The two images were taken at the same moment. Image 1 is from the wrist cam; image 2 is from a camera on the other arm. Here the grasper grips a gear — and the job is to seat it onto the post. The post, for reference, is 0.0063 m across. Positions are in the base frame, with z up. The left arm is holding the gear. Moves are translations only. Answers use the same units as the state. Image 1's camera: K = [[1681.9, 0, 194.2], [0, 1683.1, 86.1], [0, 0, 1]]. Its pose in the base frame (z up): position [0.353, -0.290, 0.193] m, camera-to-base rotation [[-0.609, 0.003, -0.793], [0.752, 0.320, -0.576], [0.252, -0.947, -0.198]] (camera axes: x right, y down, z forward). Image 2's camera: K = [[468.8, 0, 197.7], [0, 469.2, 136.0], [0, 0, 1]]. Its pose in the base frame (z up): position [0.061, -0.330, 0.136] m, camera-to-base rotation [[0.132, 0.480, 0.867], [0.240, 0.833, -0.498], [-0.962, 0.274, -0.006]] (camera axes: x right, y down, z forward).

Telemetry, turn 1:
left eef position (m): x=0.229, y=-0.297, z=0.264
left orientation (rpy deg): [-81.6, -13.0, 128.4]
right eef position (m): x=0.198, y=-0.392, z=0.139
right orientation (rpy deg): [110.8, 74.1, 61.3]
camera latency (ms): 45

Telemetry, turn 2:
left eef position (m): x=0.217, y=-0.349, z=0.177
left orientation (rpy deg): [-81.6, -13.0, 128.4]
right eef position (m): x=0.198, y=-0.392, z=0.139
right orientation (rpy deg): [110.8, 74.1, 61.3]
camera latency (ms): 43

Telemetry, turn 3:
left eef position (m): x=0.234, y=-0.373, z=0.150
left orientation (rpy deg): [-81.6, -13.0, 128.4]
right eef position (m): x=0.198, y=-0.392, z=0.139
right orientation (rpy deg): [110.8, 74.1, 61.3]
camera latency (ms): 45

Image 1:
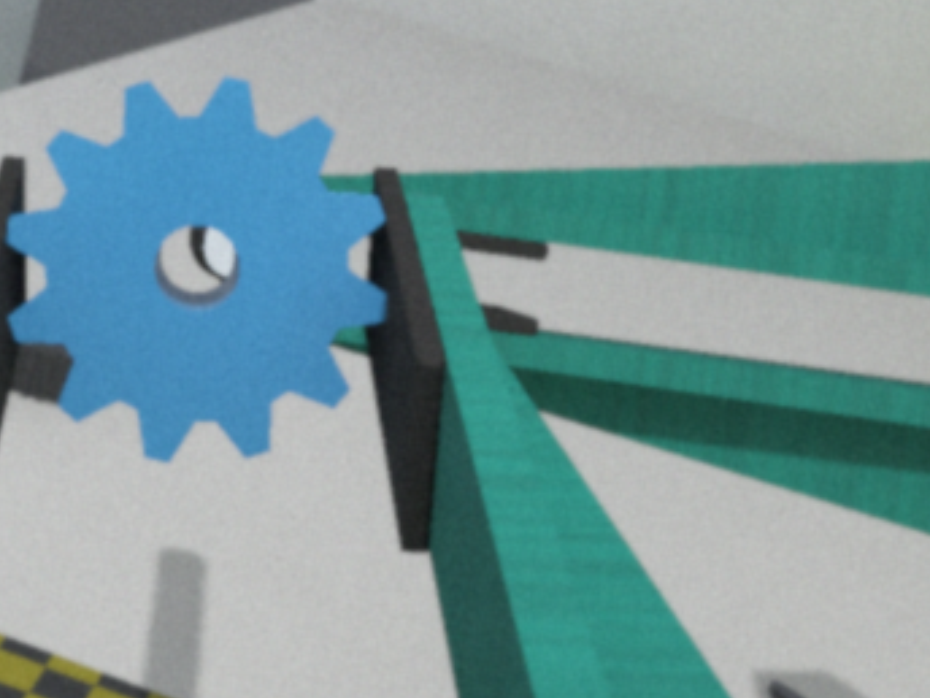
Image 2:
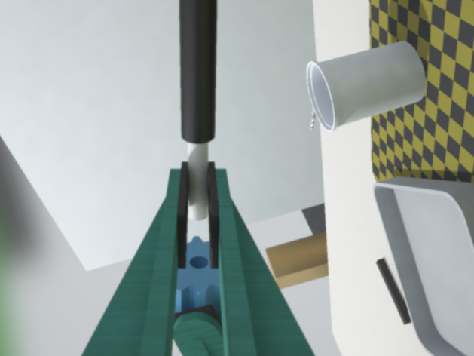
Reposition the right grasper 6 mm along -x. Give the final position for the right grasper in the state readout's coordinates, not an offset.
x=0.192, y=-0.392, z=0.139

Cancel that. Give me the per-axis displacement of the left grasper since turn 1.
x=0.005, y=-0.076, z=-0.114
